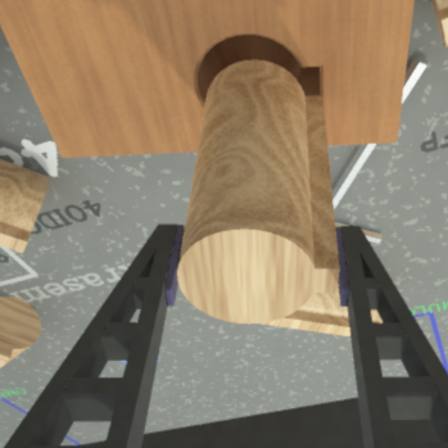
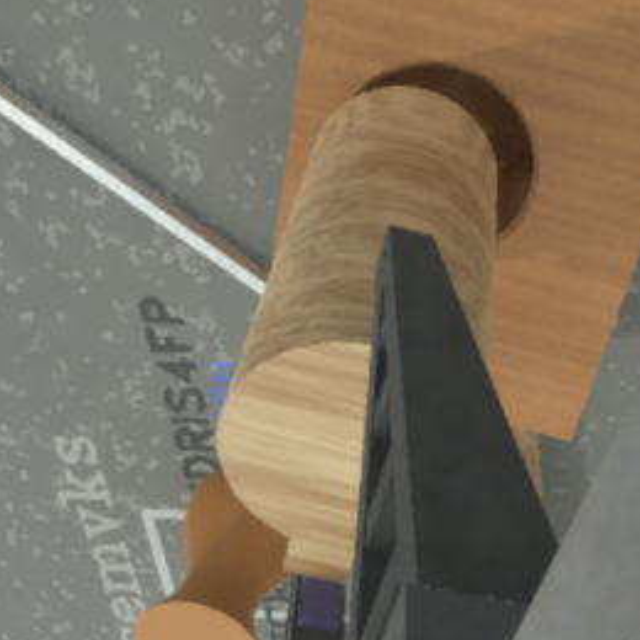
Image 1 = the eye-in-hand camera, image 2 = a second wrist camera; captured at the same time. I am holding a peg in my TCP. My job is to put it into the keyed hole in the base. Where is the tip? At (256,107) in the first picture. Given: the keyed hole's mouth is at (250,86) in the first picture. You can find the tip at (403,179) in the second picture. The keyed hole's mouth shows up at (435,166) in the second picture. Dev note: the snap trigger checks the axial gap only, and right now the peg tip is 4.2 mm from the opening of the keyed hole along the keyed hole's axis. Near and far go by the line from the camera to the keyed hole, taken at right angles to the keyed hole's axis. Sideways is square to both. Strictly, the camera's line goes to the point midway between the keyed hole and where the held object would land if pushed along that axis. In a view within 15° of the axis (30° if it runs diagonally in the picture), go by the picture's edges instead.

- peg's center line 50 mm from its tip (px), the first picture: (249,236)
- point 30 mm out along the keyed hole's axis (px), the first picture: (247,163)
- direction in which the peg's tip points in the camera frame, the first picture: [-0.03, -0.72, 0.69]
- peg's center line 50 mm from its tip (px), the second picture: (364,384)
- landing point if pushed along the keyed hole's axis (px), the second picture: (408,166)
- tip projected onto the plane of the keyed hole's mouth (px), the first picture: (256,97)
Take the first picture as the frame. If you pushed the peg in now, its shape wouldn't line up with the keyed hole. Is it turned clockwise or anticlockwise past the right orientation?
It's turned clockwise past it.
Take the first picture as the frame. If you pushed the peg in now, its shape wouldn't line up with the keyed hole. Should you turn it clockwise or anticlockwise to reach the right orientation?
Turn it anticlockwise.
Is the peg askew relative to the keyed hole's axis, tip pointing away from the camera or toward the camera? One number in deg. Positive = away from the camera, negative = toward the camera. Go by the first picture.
6
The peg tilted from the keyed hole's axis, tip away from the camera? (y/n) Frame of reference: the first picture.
yes
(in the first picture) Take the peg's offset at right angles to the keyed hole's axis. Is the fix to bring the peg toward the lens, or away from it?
Toward the lens, 3.5 mm.
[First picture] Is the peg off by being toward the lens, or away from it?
Away from the lens, 3.5 mm.
